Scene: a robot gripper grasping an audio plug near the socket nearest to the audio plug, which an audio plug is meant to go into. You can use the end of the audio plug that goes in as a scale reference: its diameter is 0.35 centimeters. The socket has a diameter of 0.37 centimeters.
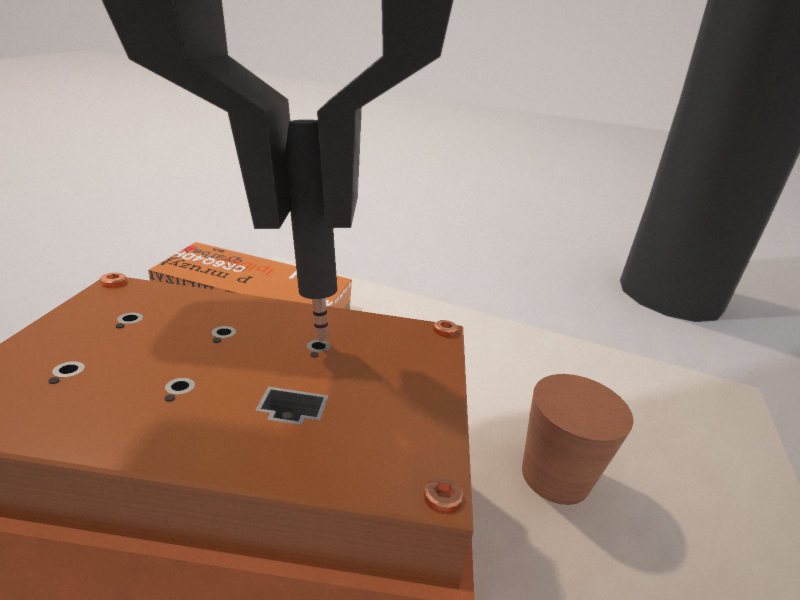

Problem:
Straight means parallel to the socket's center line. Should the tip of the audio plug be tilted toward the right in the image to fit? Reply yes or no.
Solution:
no
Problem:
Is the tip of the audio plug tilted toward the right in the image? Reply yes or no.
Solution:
yes
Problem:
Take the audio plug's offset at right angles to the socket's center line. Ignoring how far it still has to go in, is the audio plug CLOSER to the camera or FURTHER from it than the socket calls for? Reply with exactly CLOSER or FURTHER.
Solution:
FURTHER
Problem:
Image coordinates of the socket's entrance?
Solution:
(318, 345)
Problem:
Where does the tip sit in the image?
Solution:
(322, 339)
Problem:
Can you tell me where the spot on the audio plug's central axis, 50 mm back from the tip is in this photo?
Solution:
(305, 141)
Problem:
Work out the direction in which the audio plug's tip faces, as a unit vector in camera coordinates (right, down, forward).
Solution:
[0.01, 0.89, 0.45]
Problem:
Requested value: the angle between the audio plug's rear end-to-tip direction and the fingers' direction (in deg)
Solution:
0 degrees
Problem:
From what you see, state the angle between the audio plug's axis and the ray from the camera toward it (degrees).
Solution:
60 degrees
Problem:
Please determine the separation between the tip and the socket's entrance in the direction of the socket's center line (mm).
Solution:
1.6 mm
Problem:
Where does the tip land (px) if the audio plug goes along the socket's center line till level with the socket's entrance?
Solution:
(322, 344)
